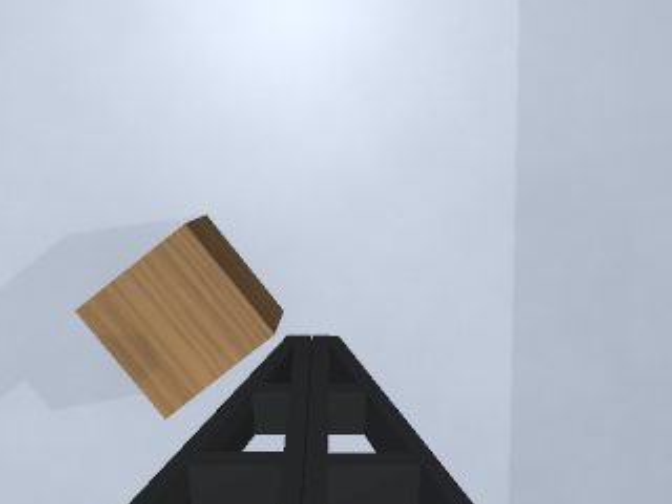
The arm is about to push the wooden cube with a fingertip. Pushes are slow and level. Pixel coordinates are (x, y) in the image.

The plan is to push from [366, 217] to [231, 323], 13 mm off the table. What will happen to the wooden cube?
It slides, and turns clockwise by about 45° (seen from above).
